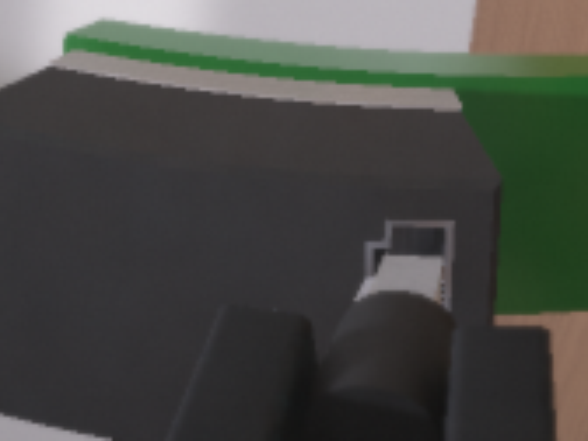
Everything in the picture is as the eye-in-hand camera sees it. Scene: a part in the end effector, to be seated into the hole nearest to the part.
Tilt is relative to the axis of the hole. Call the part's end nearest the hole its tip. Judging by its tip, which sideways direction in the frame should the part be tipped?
Left

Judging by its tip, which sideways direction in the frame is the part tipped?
Right

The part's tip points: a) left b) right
b

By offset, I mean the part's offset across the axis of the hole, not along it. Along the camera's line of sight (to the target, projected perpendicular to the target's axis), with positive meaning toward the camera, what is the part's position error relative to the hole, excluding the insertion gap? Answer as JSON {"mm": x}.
{"mm": 1.1}

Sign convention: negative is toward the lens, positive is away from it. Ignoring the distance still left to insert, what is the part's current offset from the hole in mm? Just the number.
-1.1

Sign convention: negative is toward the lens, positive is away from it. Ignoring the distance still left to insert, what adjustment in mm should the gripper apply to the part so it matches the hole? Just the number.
1.1

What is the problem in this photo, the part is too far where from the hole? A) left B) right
A

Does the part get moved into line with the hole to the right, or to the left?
right

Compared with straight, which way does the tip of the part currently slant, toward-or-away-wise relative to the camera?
Away from the camera

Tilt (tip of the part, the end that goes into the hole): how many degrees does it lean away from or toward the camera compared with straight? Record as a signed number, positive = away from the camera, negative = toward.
5°

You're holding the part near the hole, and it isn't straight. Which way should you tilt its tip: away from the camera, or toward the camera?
toward
